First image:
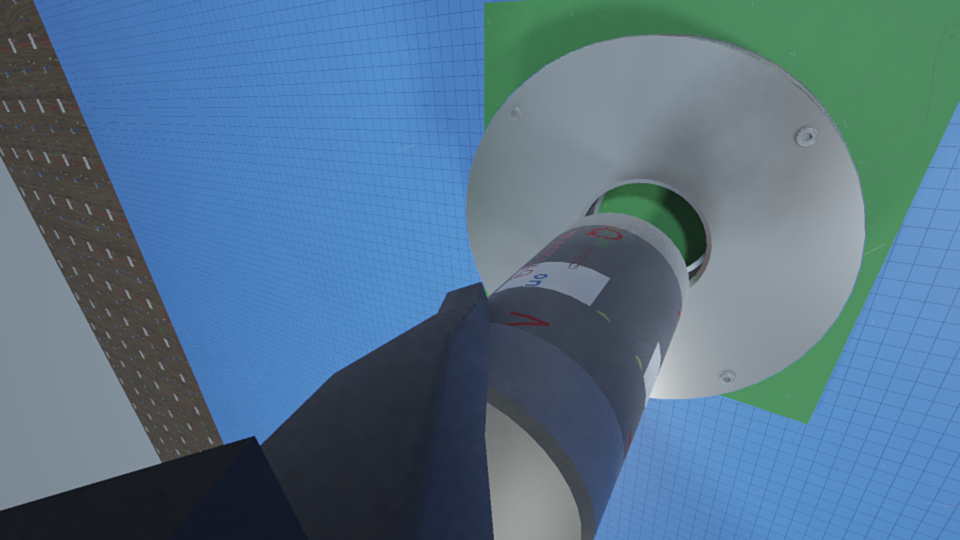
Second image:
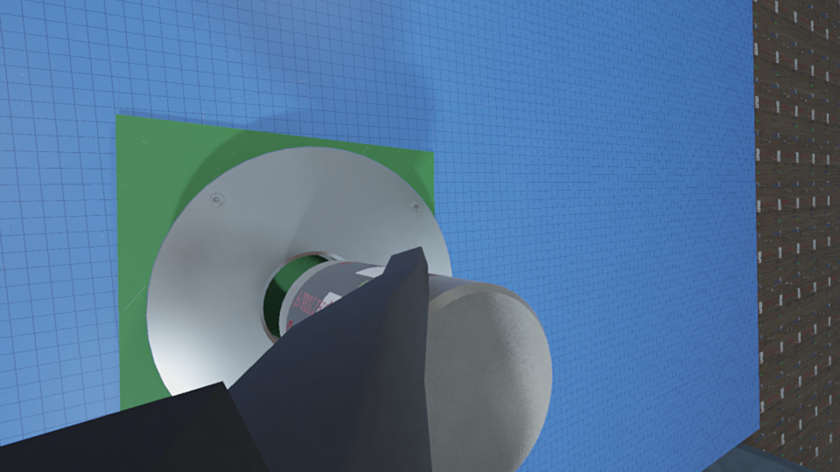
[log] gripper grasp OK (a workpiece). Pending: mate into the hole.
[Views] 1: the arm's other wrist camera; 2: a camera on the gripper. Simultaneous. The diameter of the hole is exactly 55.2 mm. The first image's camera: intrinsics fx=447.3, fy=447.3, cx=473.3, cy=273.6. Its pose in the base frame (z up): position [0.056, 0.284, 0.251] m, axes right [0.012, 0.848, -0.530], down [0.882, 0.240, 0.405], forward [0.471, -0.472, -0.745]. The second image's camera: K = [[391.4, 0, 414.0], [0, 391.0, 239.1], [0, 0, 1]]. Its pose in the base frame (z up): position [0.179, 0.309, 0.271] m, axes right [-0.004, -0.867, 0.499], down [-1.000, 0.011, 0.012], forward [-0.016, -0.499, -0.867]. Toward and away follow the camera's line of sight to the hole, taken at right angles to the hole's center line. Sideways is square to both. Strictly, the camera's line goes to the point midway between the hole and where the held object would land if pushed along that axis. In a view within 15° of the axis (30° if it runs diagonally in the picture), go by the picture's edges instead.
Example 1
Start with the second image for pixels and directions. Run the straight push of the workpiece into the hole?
Yes. It's lined up and straight, so push it straight in.

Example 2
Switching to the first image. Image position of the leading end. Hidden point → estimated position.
(614, 277)

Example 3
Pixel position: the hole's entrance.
(638, 243)

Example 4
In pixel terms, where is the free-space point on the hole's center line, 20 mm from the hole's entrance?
(626, 260)

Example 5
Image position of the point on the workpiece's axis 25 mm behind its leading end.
(593, 306)

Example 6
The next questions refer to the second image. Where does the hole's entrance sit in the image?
(315, 304)

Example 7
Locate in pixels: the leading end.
(337, 316)

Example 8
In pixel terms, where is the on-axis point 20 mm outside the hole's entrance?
(326, 310)

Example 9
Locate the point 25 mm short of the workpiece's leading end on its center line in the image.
(356, 326)

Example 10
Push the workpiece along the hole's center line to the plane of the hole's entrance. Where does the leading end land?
(315, 304)

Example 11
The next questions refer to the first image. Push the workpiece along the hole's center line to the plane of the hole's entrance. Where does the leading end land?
(638, 243)
